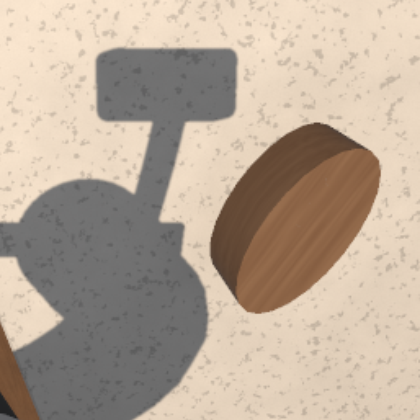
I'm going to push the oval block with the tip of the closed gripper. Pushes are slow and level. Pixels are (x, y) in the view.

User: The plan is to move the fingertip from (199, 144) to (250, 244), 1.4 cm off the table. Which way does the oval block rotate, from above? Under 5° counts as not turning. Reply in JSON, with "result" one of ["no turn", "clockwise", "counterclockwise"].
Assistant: {"result": "counterclockwise"}
